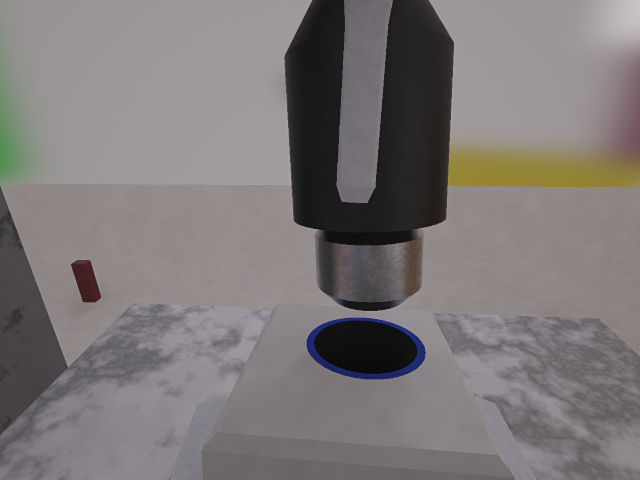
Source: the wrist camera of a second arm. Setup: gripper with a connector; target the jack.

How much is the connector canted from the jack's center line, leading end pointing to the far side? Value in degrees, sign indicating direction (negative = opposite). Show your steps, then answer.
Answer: If it were straight, the connector would be seen about 68° from end-on
It's seen about 67° from end-on
Its back end leans 68 - 67 = 1° to the near side, so its leading end points to the far side
Answer: 1
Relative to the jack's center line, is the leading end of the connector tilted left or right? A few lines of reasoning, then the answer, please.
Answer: Leading end at (368,295)
10 mm back along its center line: (368,239)
If it were straight, that would be at (371,239)
The difference has a component of 3.3 px left
At about 6.05 px/mm, that's 3.3 / 6.05 = 0.5 mm
Its back end leans asin(0.5 / 10) = 3° that way, so its leading end points right
Answer: Right
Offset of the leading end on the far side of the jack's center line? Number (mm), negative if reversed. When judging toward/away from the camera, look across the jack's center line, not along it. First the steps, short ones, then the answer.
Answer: Leading end at (368,295), jack at (364,343)
Gap along the axis ≈ 8.6 mm
Pushed straight in, it lands at (366,340)
Its miss has a component of 3.4 px to the far side
Scale that way ≈ 2.84 px/mm
Offset = 3.4 / 2.84 = 1.2 mm
Answer: 1.2
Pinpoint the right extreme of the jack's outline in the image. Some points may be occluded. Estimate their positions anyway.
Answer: (417,348)
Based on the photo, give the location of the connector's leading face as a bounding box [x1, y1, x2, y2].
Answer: [332, 282, 405, 310]
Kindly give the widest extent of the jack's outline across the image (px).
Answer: 104 px
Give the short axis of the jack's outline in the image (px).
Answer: 53 px
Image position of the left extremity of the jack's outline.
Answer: (314,339)
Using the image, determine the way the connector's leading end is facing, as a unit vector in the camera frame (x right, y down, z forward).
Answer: [0.04, 0.97, 0.24]
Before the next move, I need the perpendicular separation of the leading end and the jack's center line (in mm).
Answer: 1.2 mm
